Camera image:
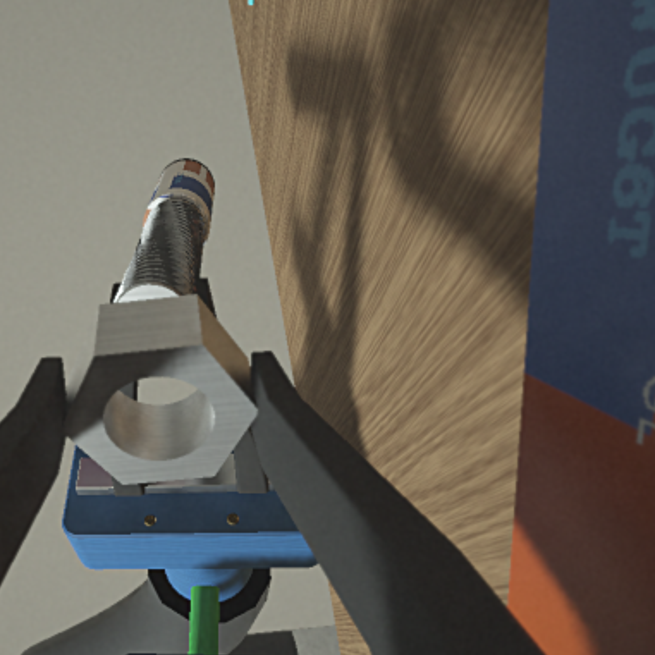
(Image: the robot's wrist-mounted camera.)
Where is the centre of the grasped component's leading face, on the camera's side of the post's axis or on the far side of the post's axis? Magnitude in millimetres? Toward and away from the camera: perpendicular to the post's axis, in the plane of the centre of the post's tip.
Camera's side, 2.3 mm

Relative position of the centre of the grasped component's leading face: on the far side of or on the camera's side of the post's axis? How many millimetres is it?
Camera's side, 2.3 mm

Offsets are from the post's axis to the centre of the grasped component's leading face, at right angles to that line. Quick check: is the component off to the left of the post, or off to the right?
It's off to the right.

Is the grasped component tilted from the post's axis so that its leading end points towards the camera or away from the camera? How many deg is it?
Towards, 5 deg

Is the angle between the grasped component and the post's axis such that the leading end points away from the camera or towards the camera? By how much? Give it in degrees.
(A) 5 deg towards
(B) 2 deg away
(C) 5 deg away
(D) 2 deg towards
A

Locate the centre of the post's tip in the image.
(152,320)

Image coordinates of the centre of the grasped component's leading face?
(158,366)

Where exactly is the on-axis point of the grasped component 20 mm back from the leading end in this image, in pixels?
(158,420)

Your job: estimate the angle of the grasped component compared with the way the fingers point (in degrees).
10 deg

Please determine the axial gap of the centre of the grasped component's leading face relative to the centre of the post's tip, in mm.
27.9 mm

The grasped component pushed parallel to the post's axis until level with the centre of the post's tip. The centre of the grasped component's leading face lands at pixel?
(168,317)

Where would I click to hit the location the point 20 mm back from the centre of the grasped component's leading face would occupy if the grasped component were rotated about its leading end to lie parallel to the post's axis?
(148,412)

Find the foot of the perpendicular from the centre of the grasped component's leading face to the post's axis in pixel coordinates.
(139,370)

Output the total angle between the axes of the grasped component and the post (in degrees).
9 deg
